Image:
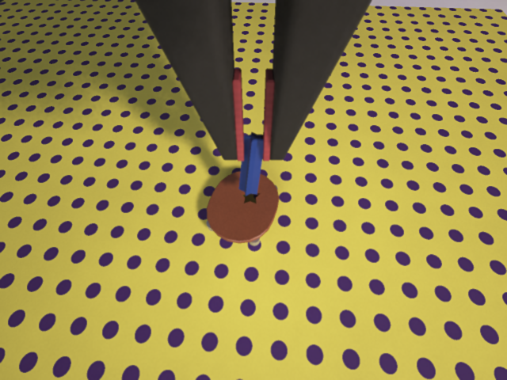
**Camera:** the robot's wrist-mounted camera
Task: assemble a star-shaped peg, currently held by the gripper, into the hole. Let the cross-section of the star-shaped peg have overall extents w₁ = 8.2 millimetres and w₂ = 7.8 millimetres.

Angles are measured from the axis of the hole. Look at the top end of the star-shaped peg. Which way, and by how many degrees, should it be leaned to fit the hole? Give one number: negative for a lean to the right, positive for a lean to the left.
+8.2°
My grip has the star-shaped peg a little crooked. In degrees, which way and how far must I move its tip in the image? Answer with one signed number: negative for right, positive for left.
-8.2°
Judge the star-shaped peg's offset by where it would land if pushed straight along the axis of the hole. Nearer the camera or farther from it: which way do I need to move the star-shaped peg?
Farther from it.
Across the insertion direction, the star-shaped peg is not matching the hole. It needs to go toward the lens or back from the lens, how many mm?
Back from the lens, 1.8 mm.
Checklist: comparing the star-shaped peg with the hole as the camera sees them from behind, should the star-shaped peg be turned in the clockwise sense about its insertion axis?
Yes
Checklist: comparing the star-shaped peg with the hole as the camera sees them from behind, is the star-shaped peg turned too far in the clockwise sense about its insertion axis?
No
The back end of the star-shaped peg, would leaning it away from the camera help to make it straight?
No
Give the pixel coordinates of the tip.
[248, 190]
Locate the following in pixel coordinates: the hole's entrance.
[250, 196]
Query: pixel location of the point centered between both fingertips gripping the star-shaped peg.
[253, 154]
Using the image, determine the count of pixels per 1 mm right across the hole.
2.2
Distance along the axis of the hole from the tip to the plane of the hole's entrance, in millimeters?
7.9 mm
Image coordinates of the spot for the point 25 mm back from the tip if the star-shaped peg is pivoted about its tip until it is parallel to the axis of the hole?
[246, 153]
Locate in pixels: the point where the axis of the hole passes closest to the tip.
[249, 187]
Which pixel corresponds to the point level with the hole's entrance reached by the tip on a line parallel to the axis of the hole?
[249, 199]
